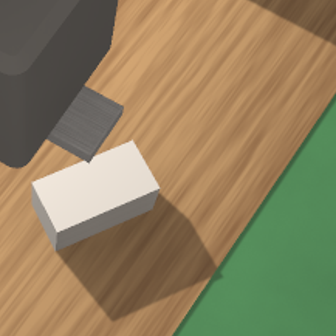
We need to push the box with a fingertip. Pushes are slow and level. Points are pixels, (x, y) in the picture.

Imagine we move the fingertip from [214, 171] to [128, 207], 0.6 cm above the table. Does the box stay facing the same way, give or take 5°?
No
